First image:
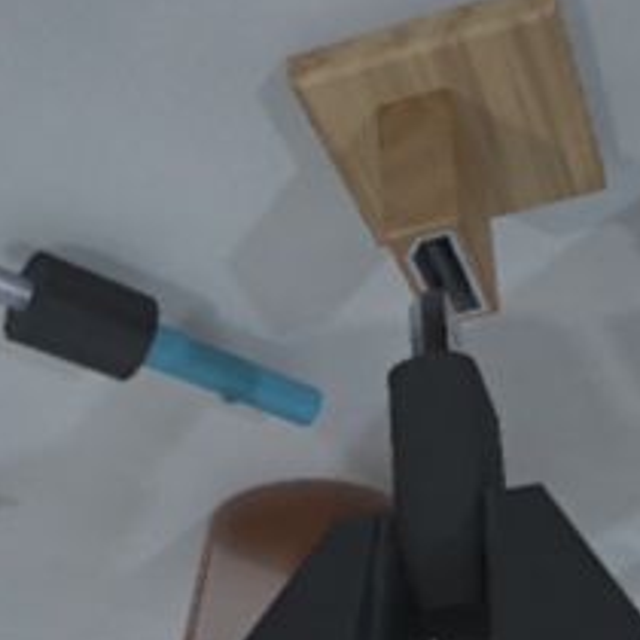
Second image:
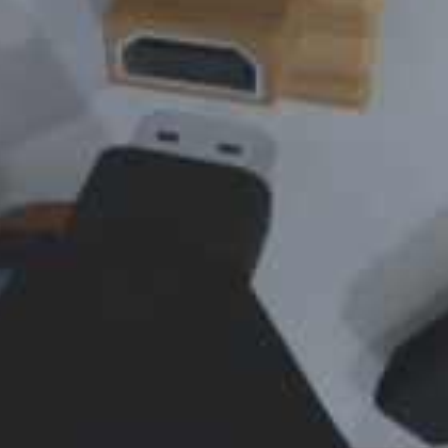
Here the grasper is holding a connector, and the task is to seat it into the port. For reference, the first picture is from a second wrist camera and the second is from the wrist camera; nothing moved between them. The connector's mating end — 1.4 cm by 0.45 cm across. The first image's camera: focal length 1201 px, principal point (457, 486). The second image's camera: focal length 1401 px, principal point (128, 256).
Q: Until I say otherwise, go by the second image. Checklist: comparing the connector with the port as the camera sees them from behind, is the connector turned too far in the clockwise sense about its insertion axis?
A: Yes
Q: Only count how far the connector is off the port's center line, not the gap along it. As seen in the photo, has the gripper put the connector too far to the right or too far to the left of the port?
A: It has put it too far to the right.
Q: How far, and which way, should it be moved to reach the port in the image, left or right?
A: 4.9 mm left
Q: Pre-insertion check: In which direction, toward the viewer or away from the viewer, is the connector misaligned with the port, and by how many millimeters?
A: Toward the viewer, 1.6 mm
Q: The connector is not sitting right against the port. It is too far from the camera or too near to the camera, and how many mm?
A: Too near to the camera, by 1.6 mm.
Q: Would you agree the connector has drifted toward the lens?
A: Yes
